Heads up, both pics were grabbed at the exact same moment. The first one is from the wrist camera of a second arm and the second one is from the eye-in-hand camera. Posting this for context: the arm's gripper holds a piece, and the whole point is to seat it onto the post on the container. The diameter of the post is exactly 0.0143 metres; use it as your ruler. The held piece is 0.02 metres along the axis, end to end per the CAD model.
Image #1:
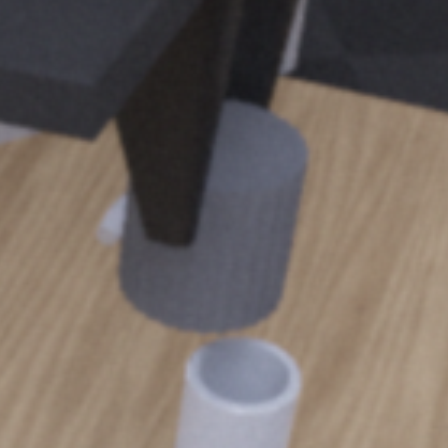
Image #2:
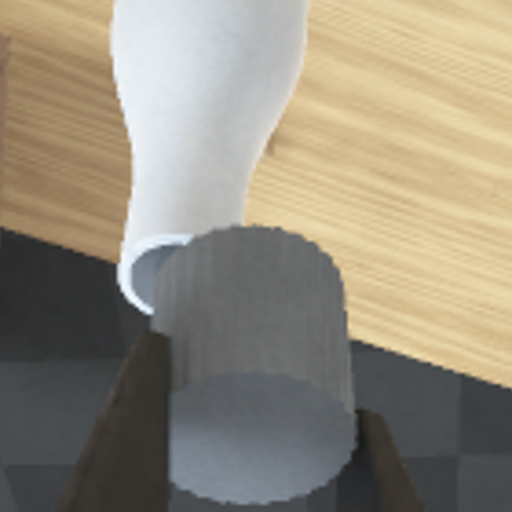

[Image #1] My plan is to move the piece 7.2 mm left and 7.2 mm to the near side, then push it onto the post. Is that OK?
No. That move goes the wrong way. Swing the piece's back end 3° to the near side, pivoting on its leading end. Move the piece 7.2 mm right and 7.2 mm to the near side. Then push it straight on.
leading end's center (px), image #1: (200, 283)
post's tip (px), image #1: (243, 372)
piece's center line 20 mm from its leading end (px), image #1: (220, 145)
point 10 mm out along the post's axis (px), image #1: (254, 311)
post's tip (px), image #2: (178, 280)
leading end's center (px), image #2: (249, 294)
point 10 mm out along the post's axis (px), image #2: (171, 343)
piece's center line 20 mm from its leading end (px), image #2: (250, 439)
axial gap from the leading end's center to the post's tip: 7.4 mm
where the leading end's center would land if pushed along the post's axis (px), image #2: (252, 248)
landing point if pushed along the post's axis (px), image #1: (193, 328)

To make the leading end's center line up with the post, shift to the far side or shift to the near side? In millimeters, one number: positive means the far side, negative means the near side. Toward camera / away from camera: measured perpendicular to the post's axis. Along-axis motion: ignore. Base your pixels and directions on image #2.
6.2
